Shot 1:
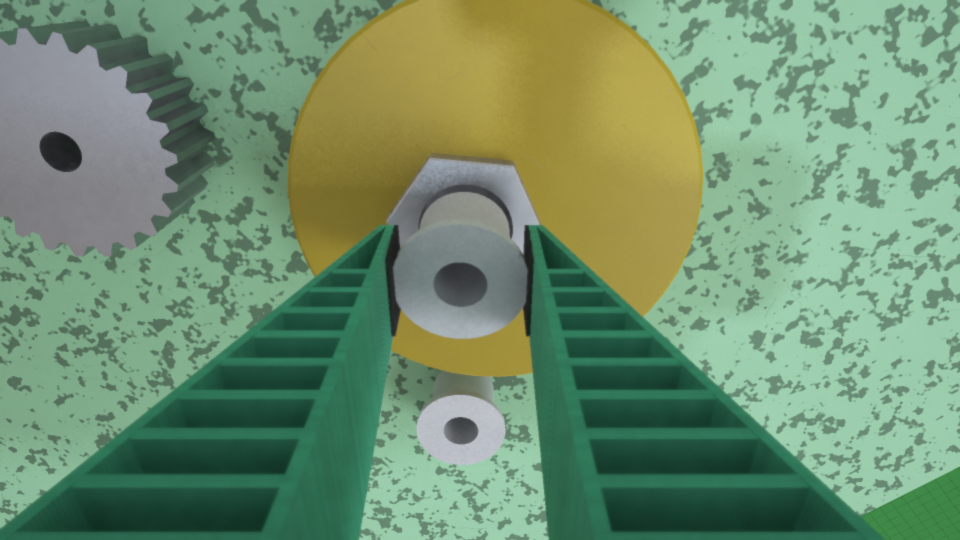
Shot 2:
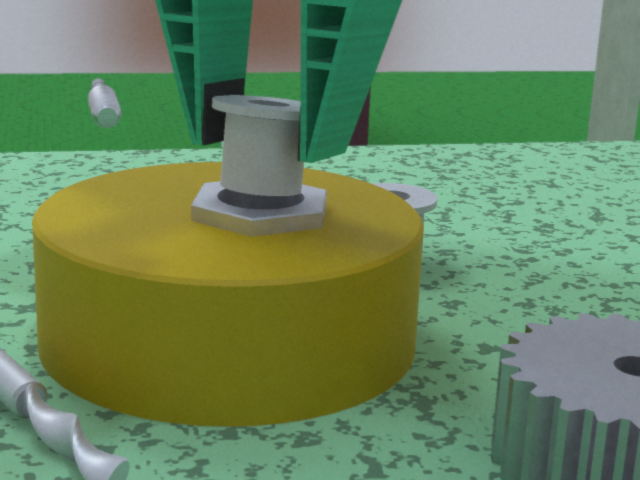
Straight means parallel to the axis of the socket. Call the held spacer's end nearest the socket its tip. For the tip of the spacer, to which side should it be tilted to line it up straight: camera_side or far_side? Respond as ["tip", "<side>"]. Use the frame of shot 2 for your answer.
["tip", "far_side"]
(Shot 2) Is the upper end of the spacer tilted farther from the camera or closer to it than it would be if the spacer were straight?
farther
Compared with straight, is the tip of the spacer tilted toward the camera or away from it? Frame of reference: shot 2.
The tip is tilted 6.1° toward the camera.
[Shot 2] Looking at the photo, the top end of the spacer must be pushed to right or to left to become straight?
left
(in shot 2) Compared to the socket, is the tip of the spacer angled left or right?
Left.
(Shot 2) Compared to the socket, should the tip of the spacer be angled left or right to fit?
Right.
